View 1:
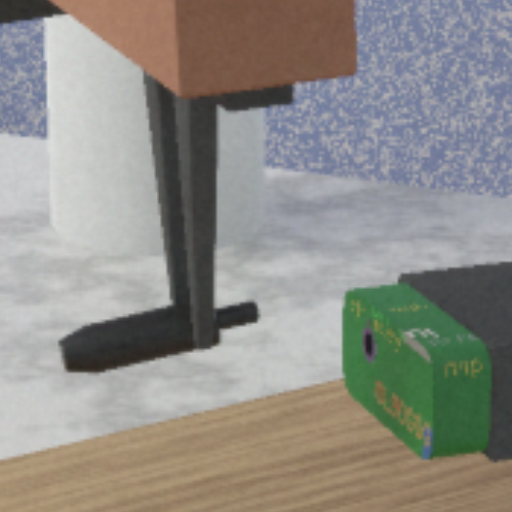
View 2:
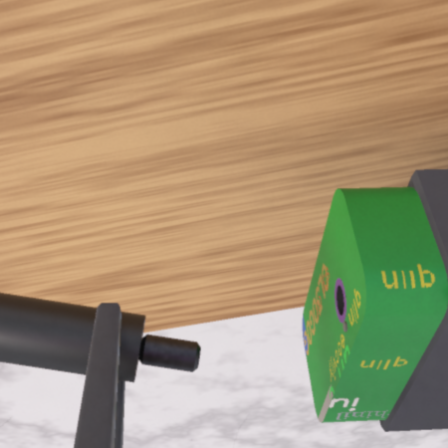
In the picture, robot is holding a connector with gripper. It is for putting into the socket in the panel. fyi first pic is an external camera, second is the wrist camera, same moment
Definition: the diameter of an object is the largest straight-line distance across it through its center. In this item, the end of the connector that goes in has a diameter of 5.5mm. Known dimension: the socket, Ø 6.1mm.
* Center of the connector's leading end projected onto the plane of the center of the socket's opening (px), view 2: (354,351)
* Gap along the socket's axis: 29.0 mm
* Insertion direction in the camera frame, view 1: [0.94, -0.13, 0.30]
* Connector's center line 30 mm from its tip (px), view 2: (37,332)
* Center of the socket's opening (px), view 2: (340,300)
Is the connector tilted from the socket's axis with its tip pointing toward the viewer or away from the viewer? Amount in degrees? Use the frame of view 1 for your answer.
Toward, 9°
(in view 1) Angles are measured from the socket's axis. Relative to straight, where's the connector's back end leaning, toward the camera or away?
It's leaning away from the camera.
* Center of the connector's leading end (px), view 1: (257,310)
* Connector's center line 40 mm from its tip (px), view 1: (98,347)
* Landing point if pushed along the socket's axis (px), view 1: (367,297)
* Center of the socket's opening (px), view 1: (369,344)
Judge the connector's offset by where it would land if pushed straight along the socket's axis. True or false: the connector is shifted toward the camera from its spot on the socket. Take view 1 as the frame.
True
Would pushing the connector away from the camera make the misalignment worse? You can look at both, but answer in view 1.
No
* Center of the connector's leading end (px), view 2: (199,357)
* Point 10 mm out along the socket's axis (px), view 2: (291,301)
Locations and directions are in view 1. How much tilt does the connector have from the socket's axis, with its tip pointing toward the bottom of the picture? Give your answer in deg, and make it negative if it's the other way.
-6
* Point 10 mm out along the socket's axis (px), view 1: (331,348)
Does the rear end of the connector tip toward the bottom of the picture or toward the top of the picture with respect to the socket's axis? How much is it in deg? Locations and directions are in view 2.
Up, 11°
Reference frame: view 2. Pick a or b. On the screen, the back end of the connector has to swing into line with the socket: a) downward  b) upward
a
